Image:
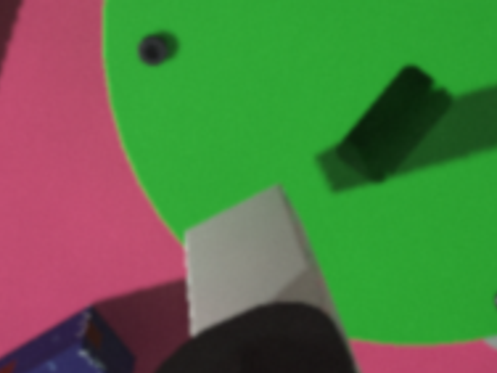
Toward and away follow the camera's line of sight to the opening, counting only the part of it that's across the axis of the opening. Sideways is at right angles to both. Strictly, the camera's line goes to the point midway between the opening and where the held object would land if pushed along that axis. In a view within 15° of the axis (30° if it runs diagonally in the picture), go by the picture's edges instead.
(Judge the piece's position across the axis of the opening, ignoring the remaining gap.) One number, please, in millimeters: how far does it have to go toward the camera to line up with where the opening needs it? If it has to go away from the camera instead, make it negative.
+2.0 mm
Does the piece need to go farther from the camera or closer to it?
Closer to the camera, by 2.0 mm.
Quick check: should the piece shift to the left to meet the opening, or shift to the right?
It should shift to the right.
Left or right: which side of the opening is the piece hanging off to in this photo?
left
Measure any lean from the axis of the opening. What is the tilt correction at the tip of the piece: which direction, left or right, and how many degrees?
Right, 3°
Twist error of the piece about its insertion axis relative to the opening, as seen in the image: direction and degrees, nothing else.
clockwise 26°
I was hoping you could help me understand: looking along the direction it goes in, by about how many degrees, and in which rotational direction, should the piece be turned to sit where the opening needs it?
26° counterclockwise
